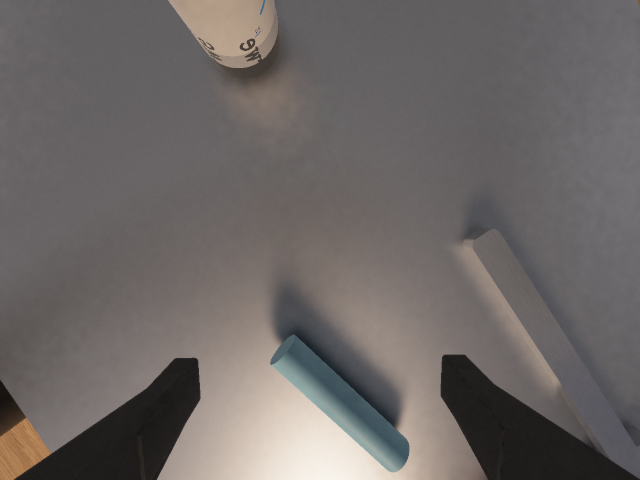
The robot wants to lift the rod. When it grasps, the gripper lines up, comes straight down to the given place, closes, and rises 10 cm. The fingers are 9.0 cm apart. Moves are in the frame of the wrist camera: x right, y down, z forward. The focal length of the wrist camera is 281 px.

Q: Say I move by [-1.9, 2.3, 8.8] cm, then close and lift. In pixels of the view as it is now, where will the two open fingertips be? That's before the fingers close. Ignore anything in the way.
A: [226, 349] and [357, 348]

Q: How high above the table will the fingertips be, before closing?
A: 2.3 cm

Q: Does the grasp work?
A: No.
